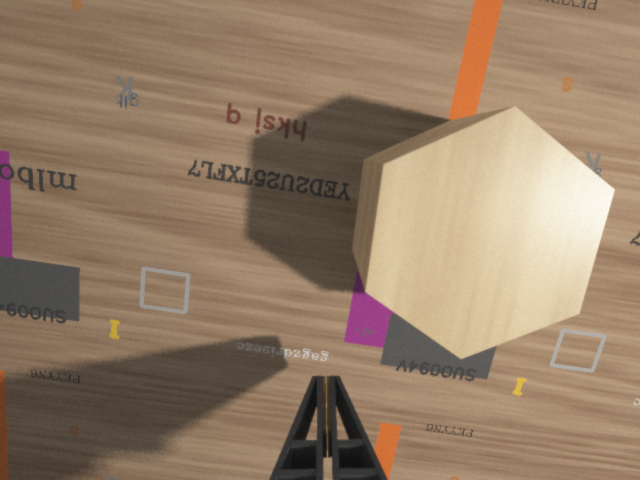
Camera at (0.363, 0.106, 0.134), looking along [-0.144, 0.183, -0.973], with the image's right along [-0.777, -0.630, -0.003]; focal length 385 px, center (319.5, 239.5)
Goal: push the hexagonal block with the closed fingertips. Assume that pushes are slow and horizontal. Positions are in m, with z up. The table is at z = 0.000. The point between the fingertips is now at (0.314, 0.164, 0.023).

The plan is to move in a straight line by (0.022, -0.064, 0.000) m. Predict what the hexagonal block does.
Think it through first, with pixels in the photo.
The push goes from (326, 389) to (407, 194).
In the photo, it goes mostly up.
The center of mass is at (455, 225).
The push's line passes left of the center of mass.
Pushing up, left of the center of mass, turns it clockwise.
Answer: It slides, and turns clockwise by about 30° (seen from above).
